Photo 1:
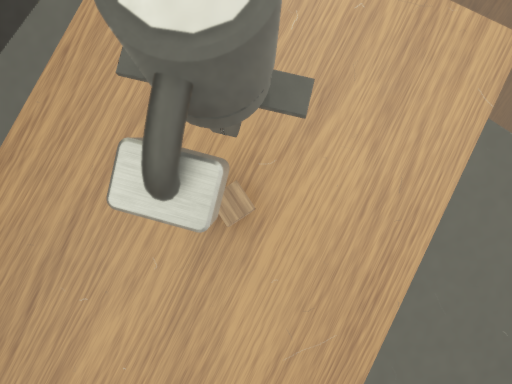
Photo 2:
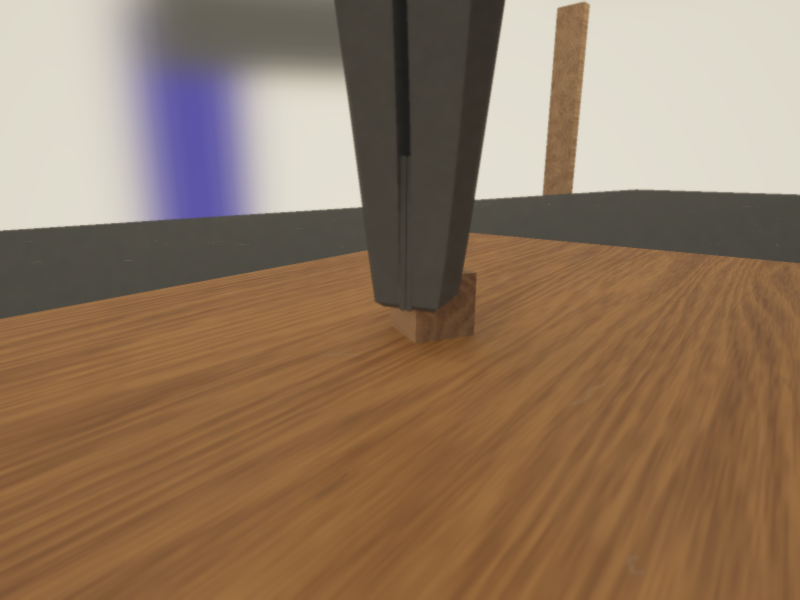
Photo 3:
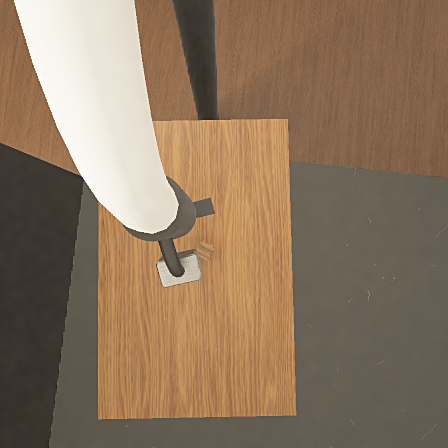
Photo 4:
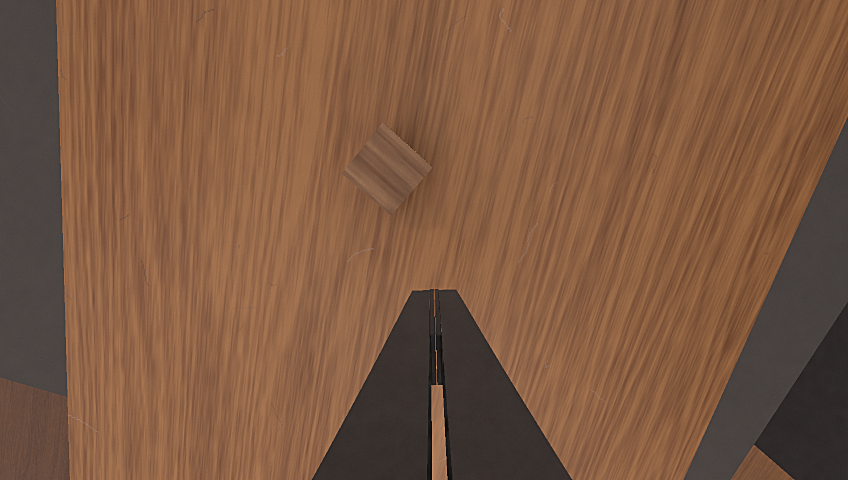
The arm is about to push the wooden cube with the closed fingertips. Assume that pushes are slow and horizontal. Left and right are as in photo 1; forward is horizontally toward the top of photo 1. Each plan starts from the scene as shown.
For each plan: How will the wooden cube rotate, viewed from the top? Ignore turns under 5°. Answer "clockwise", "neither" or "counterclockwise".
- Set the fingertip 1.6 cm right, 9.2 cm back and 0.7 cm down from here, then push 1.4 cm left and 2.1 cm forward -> clockwise
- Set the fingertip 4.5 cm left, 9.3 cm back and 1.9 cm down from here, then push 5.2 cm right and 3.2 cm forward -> counterclockwise
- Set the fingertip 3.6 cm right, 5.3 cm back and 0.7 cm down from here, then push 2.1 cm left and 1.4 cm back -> clockwise
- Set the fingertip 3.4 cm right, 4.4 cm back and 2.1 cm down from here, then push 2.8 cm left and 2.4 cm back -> clockwise
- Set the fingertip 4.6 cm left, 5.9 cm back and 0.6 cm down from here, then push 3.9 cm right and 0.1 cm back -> clockwise
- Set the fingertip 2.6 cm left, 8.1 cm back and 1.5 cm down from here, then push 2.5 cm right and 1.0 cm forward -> counterclockwise
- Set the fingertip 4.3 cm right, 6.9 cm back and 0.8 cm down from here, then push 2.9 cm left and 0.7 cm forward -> neither
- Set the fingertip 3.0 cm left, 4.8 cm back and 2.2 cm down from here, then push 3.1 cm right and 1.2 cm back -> counterclockwise
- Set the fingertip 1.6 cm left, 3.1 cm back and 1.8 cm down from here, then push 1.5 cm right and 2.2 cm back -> neither
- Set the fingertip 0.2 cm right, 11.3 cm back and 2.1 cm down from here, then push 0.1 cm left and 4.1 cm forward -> clockwise
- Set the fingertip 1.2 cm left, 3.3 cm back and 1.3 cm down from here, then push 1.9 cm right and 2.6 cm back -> clockwise
